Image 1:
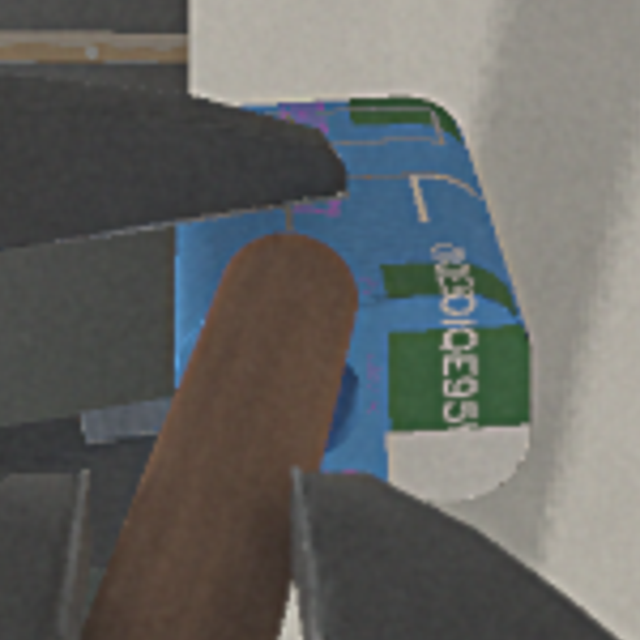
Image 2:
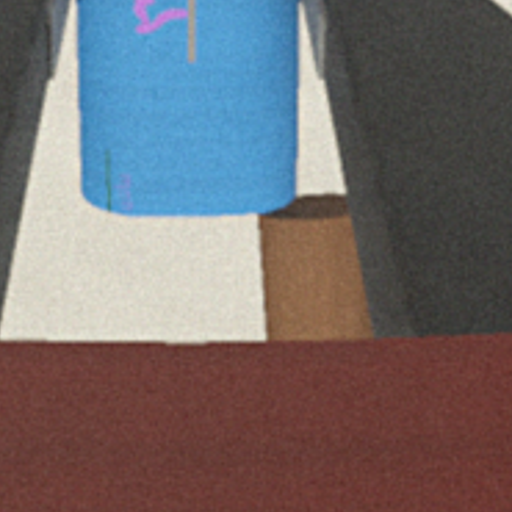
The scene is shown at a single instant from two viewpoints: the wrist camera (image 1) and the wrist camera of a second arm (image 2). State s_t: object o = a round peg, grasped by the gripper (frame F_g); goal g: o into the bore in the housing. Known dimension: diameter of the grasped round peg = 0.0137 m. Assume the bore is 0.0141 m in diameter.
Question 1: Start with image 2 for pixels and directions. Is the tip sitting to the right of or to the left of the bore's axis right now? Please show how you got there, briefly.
Tip at (314, 206), bore at (195, 177)
Gap along the axis ≈ 3.9 mm
Pushed straight in, it lands at (315, 175)
Its miss has a component of 119.5 px right
Scale that way ≈ 8.57 px/mm
Offset = 119.5 / 8.57 = 13.9 mm
Final answer: Right
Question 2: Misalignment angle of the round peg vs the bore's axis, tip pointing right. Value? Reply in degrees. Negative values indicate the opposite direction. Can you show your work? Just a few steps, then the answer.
Tip at (314, 206)
10 mm back along its center line: (319, 286)
If it were straight, that would be at (312, 282)
The difference has a component of 6.5 px right
At about 8.33 px/mm, that's 6.5 / 8.33 = 0.8 mm
Its rear end leans asin(0.8 / 10) = 5° that way, so its tip points left
Final answer: -5
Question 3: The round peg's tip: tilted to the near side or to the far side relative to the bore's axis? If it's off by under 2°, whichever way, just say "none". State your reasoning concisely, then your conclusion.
Tip at (314, 206)
10 mm back along its center line: (319, 286)
If it were straight, that would be at (312, 282)
The difference has a component of 5.7 px to the near side
At about 3.59 px/mm, that's 5.7 / 3.59 = 1.6 mm
Its rear end leans asin(1.6 / 10) = 9° that way, so its tip points to the far side
Final answer: Far side
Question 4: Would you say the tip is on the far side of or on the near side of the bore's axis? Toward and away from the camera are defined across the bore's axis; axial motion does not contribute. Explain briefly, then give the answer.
Image 2: tip at (314, 206), bore at (195, 177)
Image 1: tip at (288, 297), bore at (294, 402)
Let g be the gap along the axis, d the offset away from image 2's camera, and s the offset to the right in image 2
s ≈ 13.9 mm
In image 2 it looks 3.5 mm out along the axis: 0.93 g - 0.36 d + 0.02 s = 3.5
In image 1 it looks 0.4 mm across the axis (right is positive): 1.0 d - 0.05 s = 0.4
Solving: g = 3.9 mm, d = 1.1 mm
Final answer: Far side
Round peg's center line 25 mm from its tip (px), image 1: (253, 409)
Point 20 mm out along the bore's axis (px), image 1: (304, 506)
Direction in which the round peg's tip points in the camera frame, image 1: [0.18, -0.46, 0.87]
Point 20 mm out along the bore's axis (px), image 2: (196, 329)
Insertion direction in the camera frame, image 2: [0.00, -0.98, -0.19]
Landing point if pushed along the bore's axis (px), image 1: (287, 280)
